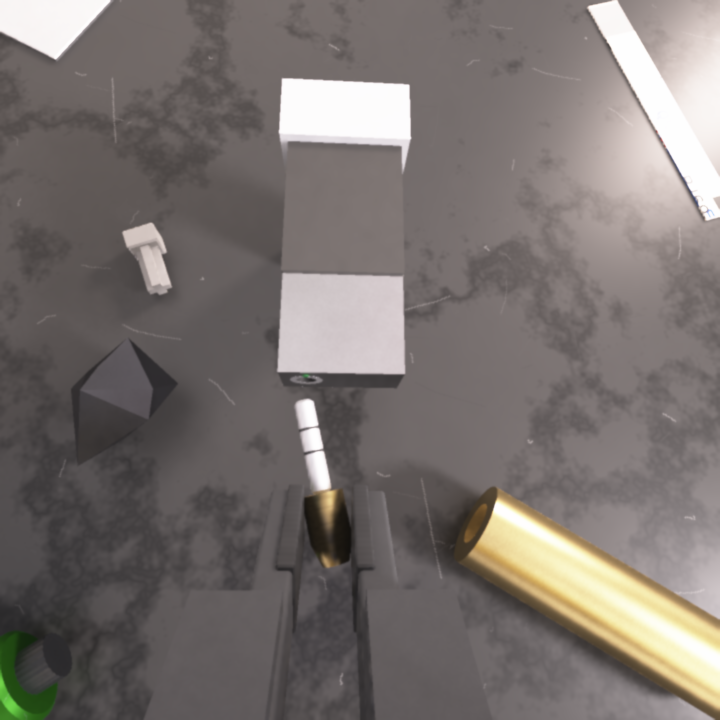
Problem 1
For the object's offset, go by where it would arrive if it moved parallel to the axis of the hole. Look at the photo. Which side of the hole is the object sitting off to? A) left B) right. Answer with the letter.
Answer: A
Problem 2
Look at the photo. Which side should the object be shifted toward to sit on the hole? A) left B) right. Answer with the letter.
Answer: B
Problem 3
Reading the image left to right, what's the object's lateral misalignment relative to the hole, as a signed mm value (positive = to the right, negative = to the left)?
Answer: -0.8 mm
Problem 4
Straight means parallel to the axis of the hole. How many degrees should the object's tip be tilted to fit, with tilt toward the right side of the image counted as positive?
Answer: 13°
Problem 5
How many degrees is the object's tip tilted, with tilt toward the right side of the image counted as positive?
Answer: -13°
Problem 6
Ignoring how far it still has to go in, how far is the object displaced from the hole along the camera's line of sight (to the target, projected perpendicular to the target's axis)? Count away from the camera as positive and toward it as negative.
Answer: -2.9 mm
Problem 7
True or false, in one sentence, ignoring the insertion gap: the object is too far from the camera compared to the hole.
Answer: False, it is not too far from the camera.
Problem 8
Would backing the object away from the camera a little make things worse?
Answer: No
